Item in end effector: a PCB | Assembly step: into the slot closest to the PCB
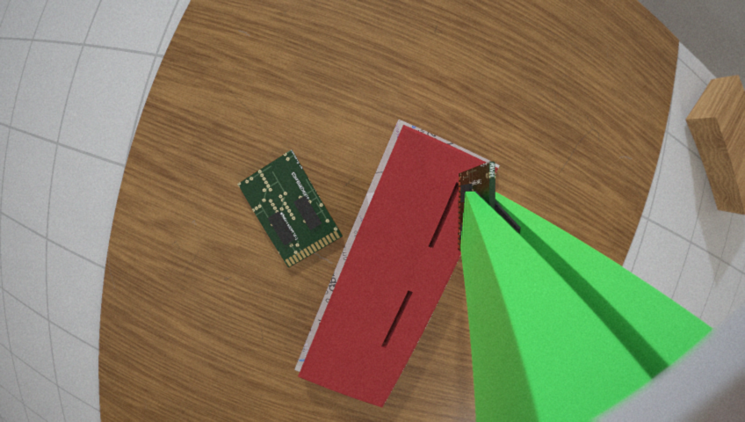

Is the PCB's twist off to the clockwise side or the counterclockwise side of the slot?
counterclockwise
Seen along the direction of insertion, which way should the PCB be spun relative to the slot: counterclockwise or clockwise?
It should be spun clockwise.
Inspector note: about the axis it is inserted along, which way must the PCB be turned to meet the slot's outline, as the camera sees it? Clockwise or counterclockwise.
clockwise
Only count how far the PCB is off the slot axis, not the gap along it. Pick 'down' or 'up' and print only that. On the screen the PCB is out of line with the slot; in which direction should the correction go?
down
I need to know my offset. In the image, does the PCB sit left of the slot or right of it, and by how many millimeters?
Right of it, 3.5 mm
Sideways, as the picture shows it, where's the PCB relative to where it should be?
Too far right
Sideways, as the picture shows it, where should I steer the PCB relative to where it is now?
Further left
